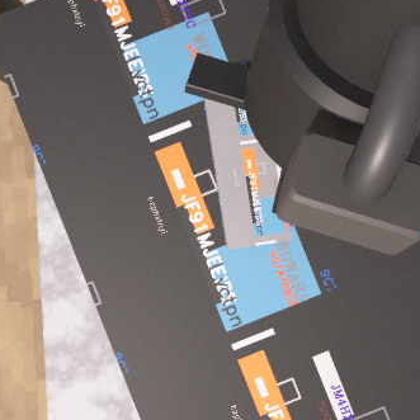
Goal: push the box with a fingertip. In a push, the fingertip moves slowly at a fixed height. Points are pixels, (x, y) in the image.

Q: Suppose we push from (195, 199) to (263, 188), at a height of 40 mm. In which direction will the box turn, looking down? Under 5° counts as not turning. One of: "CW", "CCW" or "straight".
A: CCW
